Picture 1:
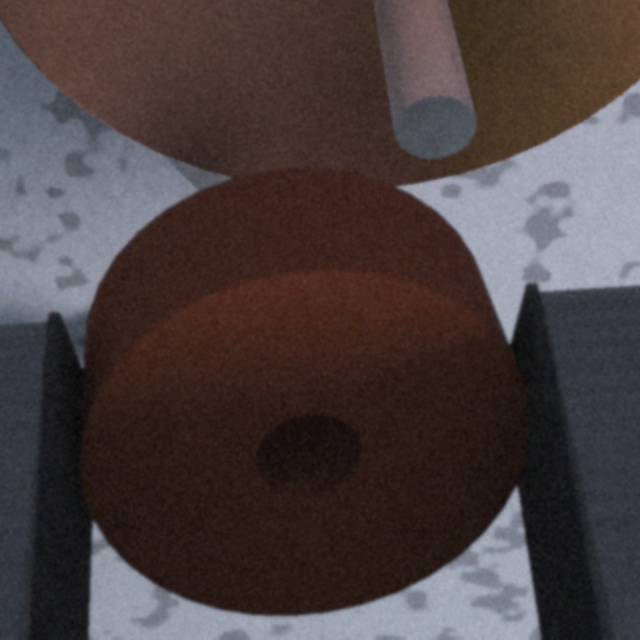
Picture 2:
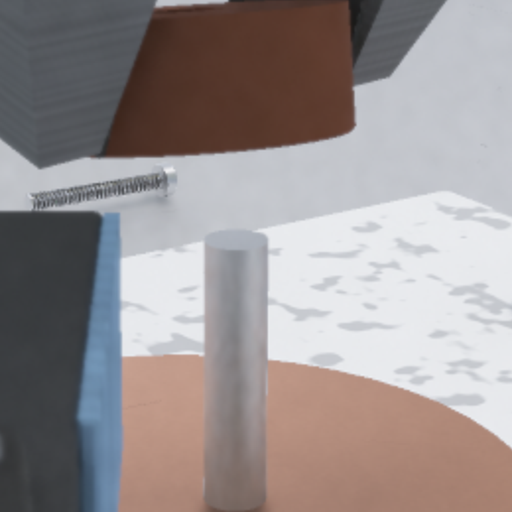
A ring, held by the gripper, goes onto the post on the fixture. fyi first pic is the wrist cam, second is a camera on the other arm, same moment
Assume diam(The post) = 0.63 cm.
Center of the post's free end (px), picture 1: (435, 127)
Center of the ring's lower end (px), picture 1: (289, 337)
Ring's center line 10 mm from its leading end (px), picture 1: (306, 439)
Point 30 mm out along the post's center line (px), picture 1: (503, 465)
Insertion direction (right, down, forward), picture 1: [-0.04, -0.59, 0.81]
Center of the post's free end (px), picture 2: (236, 239)
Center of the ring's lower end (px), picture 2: (195, 138)
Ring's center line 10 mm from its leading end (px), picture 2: (187, 26)
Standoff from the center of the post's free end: 14.0 mm
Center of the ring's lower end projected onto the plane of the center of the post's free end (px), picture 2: (194, 286)
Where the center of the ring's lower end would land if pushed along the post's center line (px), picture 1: (281, 200)
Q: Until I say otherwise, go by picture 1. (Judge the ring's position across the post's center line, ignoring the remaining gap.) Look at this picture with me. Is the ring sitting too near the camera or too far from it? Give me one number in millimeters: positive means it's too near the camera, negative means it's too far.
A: -5.6 mm
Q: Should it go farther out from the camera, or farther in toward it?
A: Farther in toward the camera, 5.6 mm.
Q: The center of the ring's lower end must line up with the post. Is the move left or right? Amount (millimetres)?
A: 12.6 mm right
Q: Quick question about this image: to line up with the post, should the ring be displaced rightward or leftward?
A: It should be displaced rightward.
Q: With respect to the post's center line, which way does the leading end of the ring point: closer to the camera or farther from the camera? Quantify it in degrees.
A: 10° farther
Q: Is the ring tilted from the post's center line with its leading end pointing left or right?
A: Left
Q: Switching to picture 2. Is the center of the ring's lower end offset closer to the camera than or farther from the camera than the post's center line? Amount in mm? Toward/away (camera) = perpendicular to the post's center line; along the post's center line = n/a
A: 13.2 mm closer
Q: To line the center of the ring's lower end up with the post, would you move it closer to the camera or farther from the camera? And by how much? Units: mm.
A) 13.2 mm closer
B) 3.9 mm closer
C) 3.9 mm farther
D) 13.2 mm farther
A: D
